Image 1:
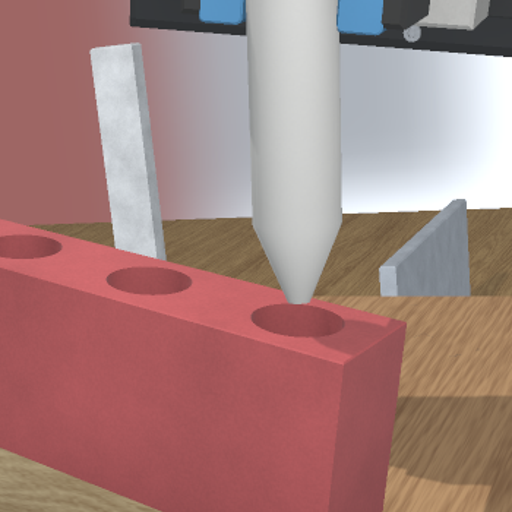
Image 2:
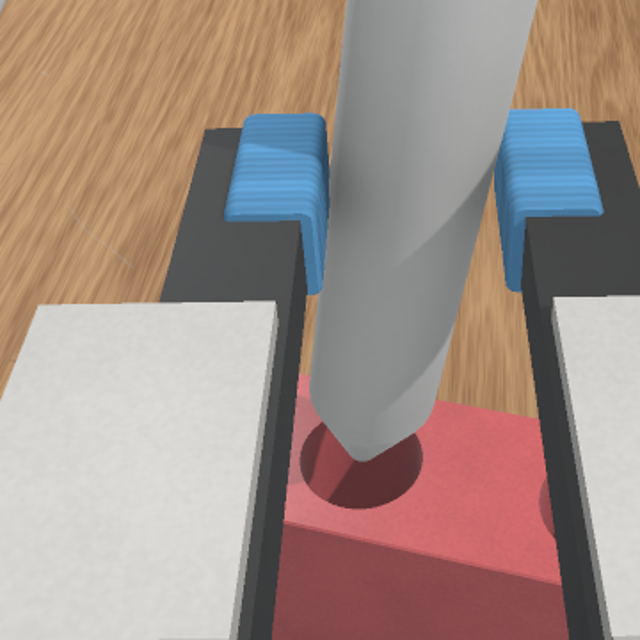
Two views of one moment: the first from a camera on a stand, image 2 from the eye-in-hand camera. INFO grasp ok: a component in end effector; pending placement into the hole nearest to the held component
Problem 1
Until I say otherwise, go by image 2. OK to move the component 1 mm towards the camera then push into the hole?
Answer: Not yet. That move goes the wrong way. Tilt the component's tail end 7° left and 8° away from the camera, pivoting on its leading end. Shift the component 1 mm away from the camera. Then slide it straight in.
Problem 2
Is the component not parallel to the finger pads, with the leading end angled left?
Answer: yes
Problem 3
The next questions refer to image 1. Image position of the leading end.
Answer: (298,301)
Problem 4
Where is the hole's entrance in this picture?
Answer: (297,320)
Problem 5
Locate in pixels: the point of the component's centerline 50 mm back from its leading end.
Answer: (294,90)
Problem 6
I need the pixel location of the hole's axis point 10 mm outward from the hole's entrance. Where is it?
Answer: (301,281)
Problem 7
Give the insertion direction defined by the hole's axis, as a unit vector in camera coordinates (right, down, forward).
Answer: [-0.03, 0.92, 0.38]
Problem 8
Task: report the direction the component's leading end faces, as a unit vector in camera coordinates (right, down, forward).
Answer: [0.05, 0.97, 0.22]
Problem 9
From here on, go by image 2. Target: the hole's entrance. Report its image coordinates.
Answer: (361,456)
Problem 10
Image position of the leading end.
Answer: (362,448)
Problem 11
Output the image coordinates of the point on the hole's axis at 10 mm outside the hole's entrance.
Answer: (358,421)
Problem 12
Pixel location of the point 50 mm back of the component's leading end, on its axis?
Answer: (393,267)
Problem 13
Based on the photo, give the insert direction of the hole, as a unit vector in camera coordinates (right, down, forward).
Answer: [0.03, 0.78, 0.62]
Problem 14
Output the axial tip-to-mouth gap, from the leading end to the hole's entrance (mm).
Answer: 4 mm
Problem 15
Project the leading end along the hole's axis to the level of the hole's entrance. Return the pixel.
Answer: (363,462)
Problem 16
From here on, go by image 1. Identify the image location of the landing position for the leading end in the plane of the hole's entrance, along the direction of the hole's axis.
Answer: (297,317)
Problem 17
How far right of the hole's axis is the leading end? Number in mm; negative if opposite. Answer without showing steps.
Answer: 0
